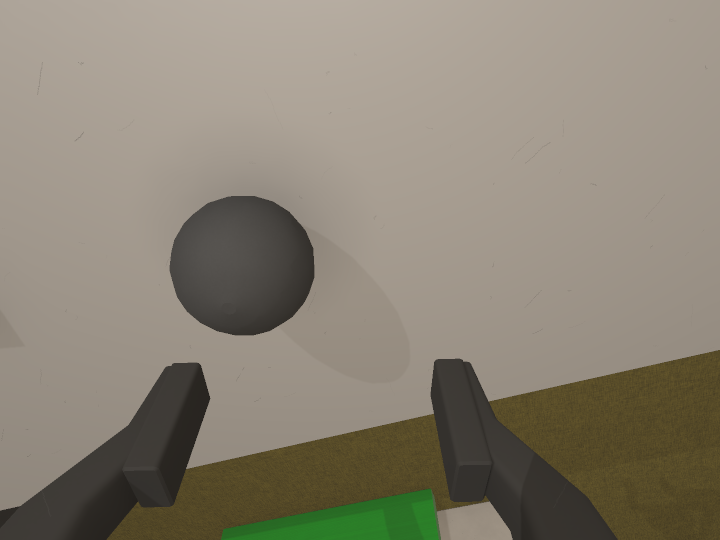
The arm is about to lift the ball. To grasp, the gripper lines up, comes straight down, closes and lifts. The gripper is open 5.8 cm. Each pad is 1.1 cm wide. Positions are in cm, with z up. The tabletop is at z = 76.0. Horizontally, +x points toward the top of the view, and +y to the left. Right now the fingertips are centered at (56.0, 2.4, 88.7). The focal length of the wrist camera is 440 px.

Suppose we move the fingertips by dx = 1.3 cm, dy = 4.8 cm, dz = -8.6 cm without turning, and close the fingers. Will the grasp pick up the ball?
No.
